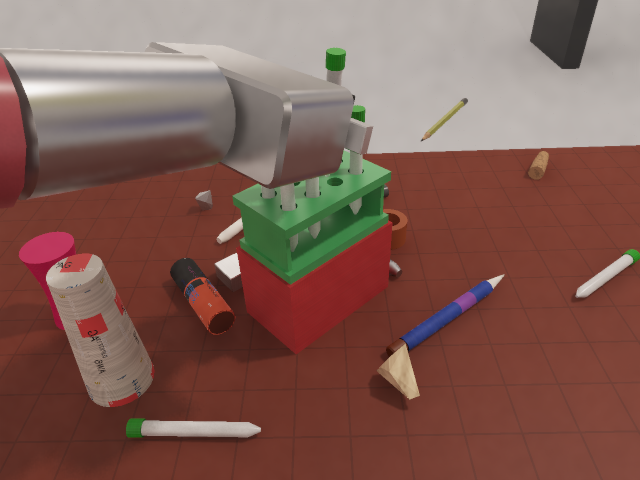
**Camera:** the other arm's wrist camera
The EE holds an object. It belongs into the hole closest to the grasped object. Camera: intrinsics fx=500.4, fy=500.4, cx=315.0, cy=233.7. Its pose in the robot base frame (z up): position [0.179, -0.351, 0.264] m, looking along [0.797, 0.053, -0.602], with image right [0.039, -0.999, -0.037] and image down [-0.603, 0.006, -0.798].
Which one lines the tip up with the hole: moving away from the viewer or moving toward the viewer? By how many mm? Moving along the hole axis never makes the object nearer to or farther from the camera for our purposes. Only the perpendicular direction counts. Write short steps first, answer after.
Tip at [326, 176], hole at [335, 181]
Gap along the axis ≈ 7.6 mm
Pushed straight in, it lands at [327, 186]
Its miss has a component of 4.7 px toward the viewer
Scale that way ≈ 0.84 px/mm
Offset = 4.7 / 0.84 = 5.6 mm
So: away, 5.6 mm

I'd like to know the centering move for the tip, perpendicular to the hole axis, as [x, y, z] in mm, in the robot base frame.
[5.7, -4.8, 0.0]

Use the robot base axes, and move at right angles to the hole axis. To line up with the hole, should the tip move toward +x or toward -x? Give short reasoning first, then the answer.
Move to the right ≈ 4.9 mm, along [0.03, -1.00, 0.00]
Move away from the viewer ≈ 5.6 mm, along [1.00, 0.03, 0.00]
x: 4.9 × 0.03 + 5.6 × 1.0 = 5.7 mm
So: +x

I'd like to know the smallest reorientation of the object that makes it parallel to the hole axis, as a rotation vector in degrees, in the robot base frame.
[-5, 3, 0]

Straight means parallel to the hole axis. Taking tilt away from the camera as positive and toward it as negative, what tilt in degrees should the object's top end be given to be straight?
+3°

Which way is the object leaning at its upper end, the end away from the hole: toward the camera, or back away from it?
Toward the camera

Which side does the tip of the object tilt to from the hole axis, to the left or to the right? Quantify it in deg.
left, 5°

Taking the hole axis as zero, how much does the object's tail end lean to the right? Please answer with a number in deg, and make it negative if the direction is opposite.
5

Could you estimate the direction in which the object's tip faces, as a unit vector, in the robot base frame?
[0.05, 0.09, -0.99]
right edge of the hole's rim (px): [343, 181]
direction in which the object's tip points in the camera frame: [-0.05, 0.76, 0.65]
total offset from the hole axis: 7.5 mm
